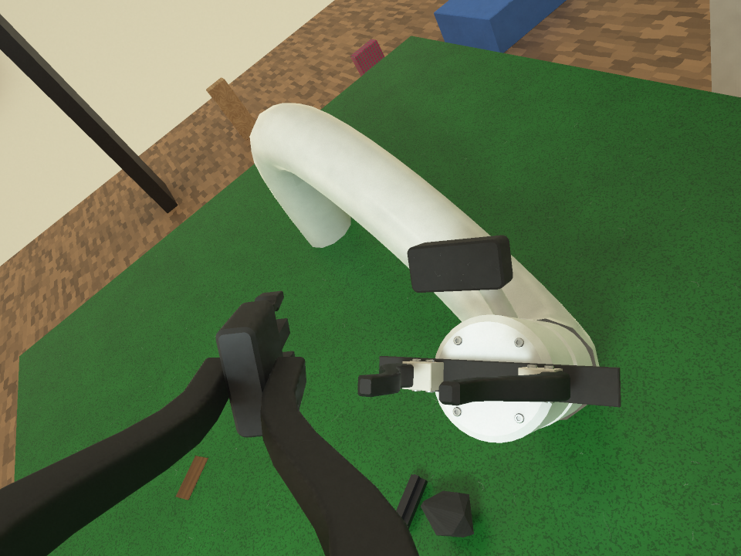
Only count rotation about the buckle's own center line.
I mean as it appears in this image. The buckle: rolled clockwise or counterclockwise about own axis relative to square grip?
counterclockwise
